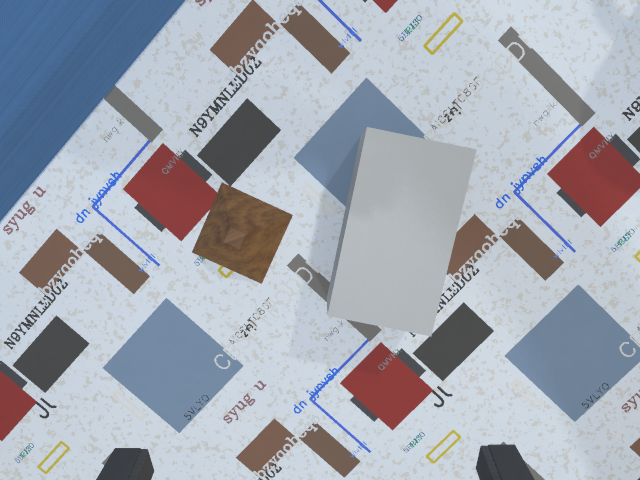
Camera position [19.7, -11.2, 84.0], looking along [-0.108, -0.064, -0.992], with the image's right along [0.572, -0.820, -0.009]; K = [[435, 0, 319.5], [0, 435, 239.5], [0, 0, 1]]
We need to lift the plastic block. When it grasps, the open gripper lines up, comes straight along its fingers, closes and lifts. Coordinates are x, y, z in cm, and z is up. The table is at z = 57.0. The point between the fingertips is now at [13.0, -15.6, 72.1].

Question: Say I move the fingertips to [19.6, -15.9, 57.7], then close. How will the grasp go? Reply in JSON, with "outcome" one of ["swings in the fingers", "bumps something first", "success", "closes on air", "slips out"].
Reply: {"outcome": "success"}

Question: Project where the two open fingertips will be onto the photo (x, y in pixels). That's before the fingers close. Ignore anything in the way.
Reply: [306, 232] and [465, 229]

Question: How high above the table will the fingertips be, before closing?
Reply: 0.7 cm

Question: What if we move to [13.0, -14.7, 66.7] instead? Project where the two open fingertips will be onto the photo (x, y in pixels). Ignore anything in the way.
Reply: [184, 367] and [415, 364]

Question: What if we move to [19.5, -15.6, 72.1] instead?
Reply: [274, 283] and [620, 278]

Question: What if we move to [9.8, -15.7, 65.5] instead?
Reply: [174, 424] and [385, 422]

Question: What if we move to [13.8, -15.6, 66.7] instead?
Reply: [215, 364] and [445, 361]
